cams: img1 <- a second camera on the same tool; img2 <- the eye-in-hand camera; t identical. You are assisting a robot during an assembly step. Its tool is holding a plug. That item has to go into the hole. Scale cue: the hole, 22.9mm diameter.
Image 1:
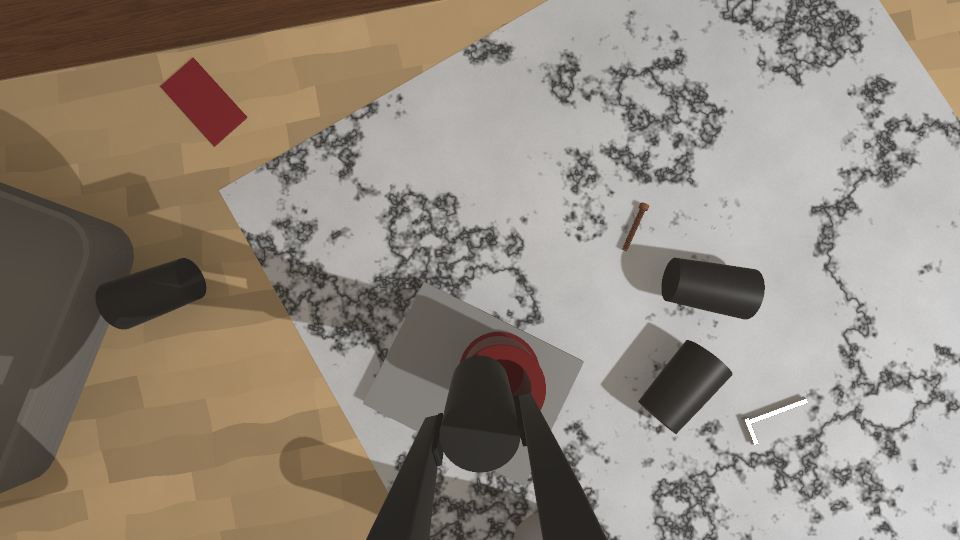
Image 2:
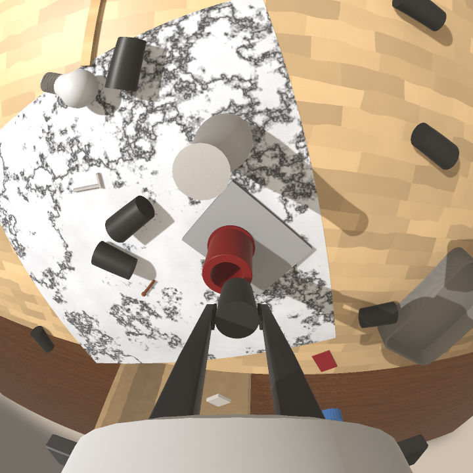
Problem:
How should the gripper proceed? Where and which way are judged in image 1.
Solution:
Tilt the plug's tail end 15° toward the top of the picture, pivoting on its leading end. Shift the plug 9 mm to the right and 4 mm toward the bottom of the picture. Then push it straight in.
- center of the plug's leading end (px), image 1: [479, 381]
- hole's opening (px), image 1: [502, 388]
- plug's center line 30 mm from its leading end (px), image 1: [479, 424]
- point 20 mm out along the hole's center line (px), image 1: [504, 400]
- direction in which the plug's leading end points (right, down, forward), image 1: [0.00, -0.20, 0.98]
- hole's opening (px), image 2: [227, 276]
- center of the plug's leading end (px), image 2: [237, 291]
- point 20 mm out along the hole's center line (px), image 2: [224, 295]
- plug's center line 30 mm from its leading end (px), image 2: [237, 314]
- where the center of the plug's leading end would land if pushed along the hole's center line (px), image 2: [237, 283]
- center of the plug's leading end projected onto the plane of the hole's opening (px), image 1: [480, 377]
